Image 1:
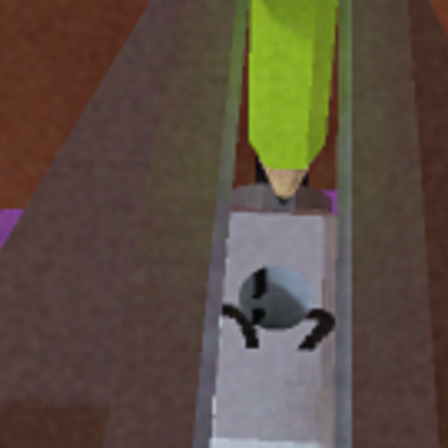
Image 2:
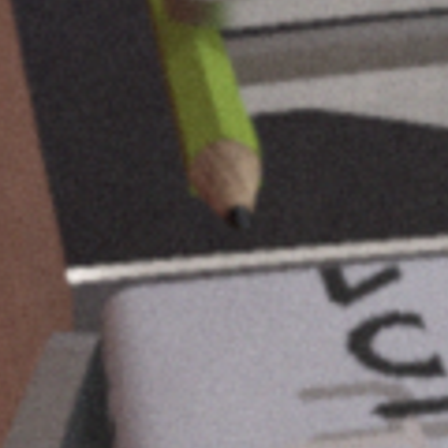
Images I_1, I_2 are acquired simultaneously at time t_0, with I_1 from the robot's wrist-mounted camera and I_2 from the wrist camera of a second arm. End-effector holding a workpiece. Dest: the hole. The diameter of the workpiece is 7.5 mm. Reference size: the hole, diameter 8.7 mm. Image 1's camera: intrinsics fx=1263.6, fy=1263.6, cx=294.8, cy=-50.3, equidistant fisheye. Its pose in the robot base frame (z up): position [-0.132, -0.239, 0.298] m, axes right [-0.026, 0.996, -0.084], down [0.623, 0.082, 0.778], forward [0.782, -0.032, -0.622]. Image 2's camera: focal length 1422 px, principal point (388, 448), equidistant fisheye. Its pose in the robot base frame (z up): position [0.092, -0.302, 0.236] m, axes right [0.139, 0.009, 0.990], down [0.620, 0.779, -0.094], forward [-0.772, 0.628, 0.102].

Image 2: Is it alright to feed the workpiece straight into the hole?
Not yet. Shift the workpiece 1 mm right. Then guide it straight in.
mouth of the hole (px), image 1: (275, 297)
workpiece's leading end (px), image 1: (284, 203)
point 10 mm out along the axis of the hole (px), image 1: (277, 256)
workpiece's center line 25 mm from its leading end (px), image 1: (291, 55)
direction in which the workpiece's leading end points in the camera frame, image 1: [-0.03, 0.69, 0.72]
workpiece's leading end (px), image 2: (242, 231)
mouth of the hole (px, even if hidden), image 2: (295, 352)
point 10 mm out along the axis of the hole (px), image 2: (273, 282)
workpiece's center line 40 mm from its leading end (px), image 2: (191, 55)
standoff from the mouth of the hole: 19 mm
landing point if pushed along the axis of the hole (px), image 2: (279, 359)
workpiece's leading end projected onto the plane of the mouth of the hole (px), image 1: (279, 289)
